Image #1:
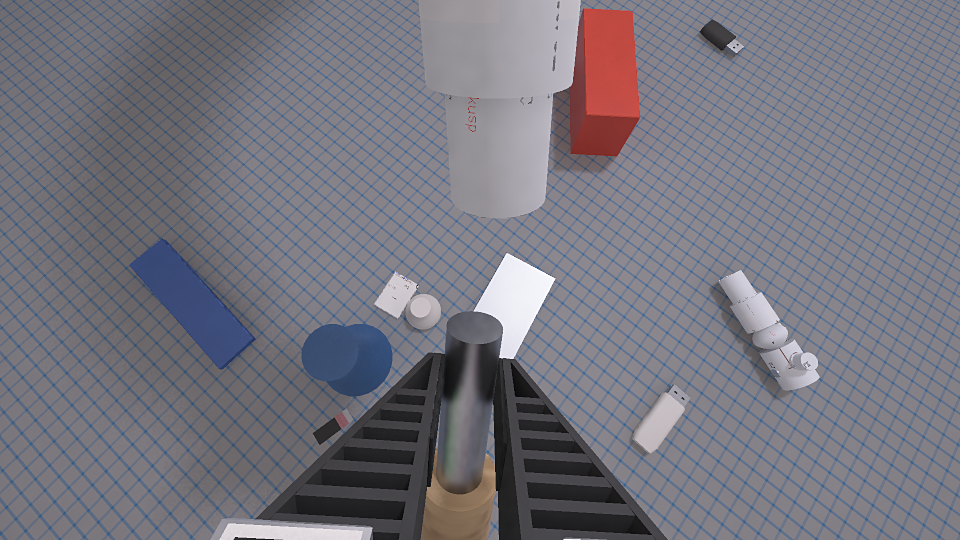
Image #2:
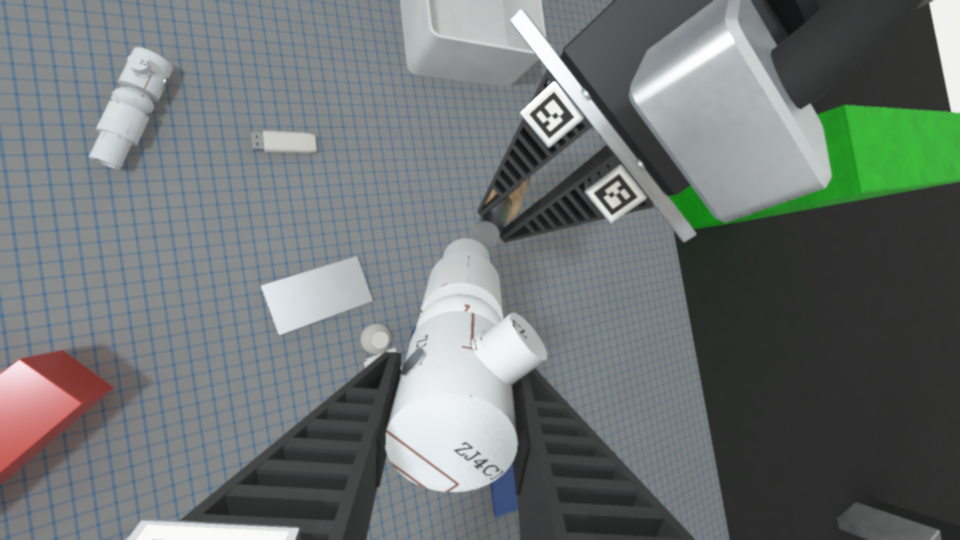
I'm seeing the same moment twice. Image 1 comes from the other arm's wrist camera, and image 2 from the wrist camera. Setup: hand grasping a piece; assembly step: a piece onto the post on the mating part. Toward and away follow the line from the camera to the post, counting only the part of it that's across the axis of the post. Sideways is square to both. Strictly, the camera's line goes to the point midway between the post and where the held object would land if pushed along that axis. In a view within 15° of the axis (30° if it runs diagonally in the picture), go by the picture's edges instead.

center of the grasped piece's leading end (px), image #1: [498, 196]
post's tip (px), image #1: [475, 326]
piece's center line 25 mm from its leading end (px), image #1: [498, 49]
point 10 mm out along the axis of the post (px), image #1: [479, 285]
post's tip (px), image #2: [485, 234]
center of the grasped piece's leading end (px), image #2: [466, 260]
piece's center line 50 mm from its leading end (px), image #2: [460, 334]
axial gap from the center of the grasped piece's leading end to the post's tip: 28 mm
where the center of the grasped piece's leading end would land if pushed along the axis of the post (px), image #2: [480, 233]
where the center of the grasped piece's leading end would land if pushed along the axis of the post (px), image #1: [483, 323]
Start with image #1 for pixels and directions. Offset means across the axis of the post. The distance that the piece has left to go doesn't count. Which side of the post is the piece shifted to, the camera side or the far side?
The far side, 1 mm.
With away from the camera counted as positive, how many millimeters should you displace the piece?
-1 mm
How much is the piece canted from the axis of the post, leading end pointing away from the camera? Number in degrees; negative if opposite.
9
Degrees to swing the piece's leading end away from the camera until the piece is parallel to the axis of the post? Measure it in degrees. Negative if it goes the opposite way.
-9
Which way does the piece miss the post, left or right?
right
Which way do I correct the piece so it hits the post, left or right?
left
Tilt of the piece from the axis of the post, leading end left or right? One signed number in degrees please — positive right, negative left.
6
